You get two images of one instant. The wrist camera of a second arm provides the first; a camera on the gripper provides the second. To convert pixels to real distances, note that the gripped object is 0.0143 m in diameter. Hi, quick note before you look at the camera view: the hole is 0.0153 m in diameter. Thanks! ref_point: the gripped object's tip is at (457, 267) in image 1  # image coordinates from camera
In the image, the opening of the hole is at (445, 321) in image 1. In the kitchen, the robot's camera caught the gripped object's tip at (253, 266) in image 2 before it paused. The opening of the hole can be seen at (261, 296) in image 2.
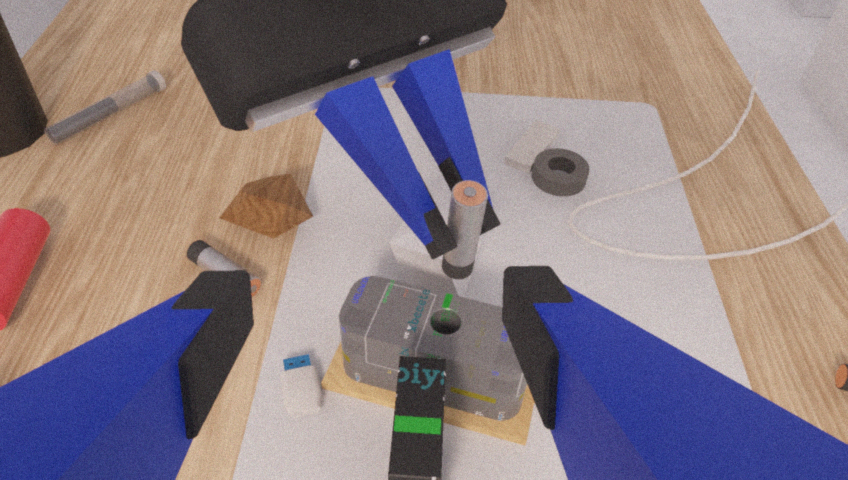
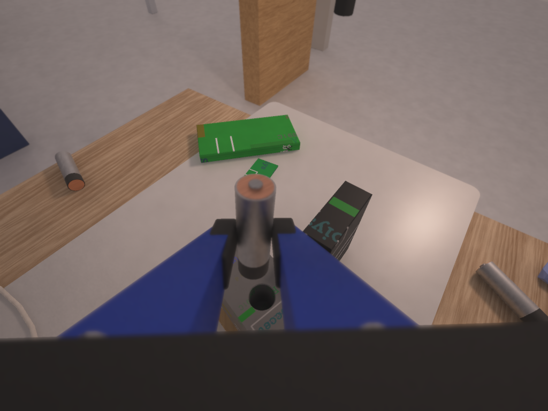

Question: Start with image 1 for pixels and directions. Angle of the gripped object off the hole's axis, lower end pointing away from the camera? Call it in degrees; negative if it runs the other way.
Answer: +6
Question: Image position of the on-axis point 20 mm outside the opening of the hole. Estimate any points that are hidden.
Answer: (448, 295)
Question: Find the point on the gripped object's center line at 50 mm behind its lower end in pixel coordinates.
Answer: (469, 193)
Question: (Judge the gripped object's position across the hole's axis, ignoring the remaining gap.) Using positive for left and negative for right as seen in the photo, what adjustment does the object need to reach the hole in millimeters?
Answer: +3 mm
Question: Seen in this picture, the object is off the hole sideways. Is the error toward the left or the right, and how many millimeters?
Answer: Toward the right, 3 mm
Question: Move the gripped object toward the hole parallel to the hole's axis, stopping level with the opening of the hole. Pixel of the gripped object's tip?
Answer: (451, 318)
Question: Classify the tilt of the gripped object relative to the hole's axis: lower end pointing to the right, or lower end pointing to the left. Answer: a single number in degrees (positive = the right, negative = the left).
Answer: -2
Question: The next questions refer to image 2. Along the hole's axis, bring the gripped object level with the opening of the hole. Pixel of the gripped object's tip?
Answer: (255, 296)
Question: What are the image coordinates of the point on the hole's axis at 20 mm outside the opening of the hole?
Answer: (261, 282)
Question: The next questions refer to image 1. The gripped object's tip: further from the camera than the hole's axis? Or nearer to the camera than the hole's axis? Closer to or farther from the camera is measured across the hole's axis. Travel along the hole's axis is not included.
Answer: further
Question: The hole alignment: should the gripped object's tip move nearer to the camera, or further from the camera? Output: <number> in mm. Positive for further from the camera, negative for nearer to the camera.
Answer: -2
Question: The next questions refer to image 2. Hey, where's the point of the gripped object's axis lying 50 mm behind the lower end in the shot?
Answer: (255, 186)
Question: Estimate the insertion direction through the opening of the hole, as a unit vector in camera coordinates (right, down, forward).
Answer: [-0.02, 0.63, 0.78]
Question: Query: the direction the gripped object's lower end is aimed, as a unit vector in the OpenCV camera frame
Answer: [-0.07, 0.70, 0.71]
